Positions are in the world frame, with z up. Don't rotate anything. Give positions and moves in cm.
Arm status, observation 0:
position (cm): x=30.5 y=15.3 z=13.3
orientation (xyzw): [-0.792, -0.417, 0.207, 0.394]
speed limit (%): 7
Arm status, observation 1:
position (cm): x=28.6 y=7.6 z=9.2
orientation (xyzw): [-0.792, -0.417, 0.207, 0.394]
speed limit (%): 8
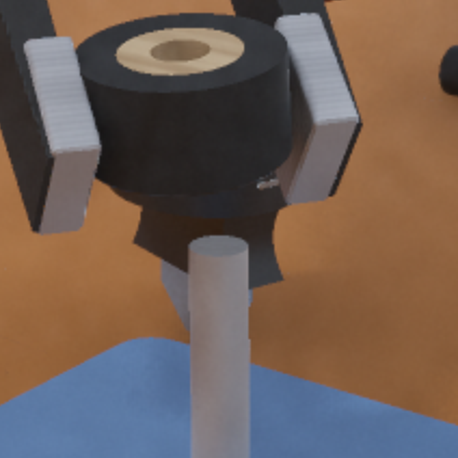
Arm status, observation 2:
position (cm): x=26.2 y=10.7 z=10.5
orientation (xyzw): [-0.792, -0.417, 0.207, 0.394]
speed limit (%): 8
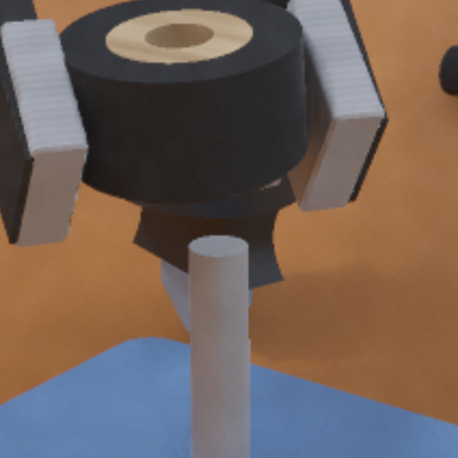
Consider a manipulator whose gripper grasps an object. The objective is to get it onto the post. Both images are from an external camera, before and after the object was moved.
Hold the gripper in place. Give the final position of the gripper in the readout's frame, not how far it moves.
x=26.2 y=10.7 z=10.5
